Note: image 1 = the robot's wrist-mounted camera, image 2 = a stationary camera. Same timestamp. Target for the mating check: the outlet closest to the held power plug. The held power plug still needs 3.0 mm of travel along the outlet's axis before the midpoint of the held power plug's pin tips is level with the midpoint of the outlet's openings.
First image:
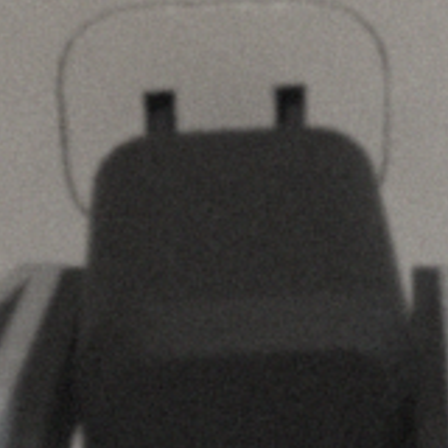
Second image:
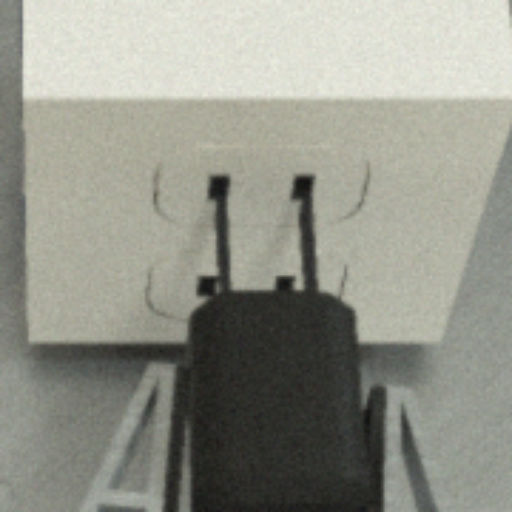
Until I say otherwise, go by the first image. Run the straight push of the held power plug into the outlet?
Yes. It's lined up and straight, so slide it straight in.

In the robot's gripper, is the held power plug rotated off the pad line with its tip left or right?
Left
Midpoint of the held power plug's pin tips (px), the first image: [229, 136]
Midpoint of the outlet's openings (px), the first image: [226, 124]
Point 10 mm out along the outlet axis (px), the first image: [229, 170]
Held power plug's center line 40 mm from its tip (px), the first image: [246, 365]
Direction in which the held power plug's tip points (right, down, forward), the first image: [-0.11, -0.44, 0.89]
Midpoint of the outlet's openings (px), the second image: [260, 187]
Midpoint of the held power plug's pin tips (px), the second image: [263, 204]
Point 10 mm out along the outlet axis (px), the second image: [264, 246]
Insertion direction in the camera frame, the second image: [0.00, -0.85, 0.52]
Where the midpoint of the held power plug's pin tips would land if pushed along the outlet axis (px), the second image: [262, 187]
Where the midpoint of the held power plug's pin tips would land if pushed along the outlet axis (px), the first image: [228, 123]
